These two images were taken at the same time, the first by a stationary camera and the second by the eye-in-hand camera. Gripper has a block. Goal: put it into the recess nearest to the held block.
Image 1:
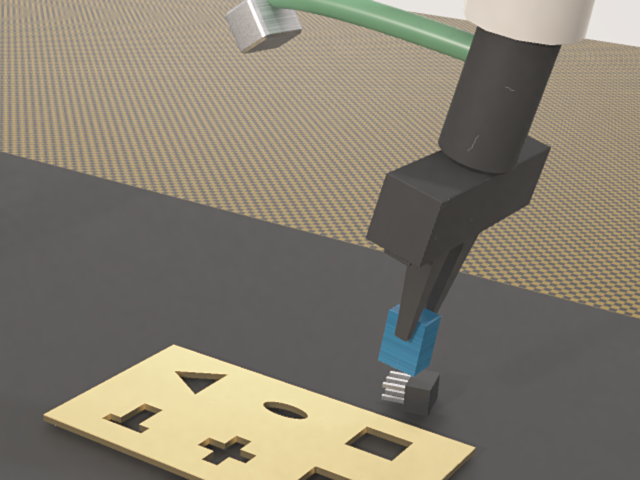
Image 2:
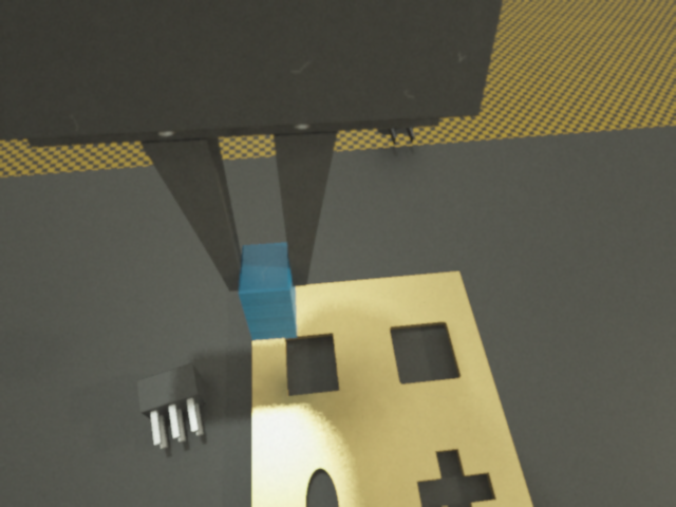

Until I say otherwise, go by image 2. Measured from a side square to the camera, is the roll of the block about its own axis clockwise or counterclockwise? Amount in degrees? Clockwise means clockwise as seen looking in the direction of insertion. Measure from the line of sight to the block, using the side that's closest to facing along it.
10° clockwise
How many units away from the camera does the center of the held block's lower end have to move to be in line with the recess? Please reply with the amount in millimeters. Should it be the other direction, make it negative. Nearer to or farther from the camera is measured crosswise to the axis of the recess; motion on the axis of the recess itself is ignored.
-6.1
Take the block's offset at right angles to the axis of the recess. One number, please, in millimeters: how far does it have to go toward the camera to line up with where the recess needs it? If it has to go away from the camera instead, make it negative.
+6.1 mm
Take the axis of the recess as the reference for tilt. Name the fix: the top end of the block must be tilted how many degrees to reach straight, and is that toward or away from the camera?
8 degrees toward the camera
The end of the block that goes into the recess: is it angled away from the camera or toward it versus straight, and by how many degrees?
Toward the camera, 8°
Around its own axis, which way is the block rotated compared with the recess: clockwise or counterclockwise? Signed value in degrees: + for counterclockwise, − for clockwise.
-1
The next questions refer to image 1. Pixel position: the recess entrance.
(378, 443)
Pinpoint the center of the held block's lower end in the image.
(403, 363)
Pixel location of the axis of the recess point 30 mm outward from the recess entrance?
(382, 394)
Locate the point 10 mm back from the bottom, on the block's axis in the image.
(407, 348)
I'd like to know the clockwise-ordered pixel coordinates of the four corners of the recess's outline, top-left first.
(343, 444), (366, 426), (413, 442), (391, 461)
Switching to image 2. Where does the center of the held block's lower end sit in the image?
(275, 316)
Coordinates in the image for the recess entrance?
(311, 363)
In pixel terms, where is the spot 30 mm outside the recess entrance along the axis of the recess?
(308, 338)
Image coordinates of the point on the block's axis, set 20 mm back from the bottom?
(269, 286)
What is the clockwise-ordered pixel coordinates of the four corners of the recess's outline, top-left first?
(284, 337), (333, 332), (339, 390), (287, 396)
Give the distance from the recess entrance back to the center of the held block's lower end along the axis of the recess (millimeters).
45.2
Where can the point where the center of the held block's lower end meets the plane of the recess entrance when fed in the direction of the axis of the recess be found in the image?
(285, 356)
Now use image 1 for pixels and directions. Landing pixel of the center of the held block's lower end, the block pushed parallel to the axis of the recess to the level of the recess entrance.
(397, 437)
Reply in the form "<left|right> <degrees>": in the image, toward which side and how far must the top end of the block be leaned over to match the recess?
left 7
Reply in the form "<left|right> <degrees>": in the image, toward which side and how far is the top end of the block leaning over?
right 7
